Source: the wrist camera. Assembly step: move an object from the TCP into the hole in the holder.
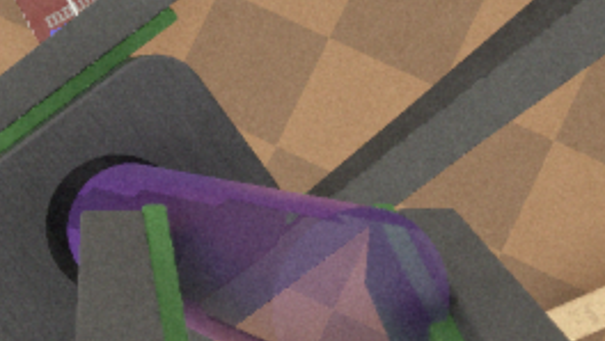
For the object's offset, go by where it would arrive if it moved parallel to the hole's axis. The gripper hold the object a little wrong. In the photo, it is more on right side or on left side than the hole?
Right side
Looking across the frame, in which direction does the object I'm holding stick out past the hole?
To the right.
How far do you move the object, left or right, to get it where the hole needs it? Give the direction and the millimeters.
1 mm left
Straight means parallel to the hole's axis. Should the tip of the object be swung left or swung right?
It should be swung right.
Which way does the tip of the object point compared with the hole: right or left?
Left
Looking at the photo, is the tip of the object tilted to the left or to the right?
To the left.
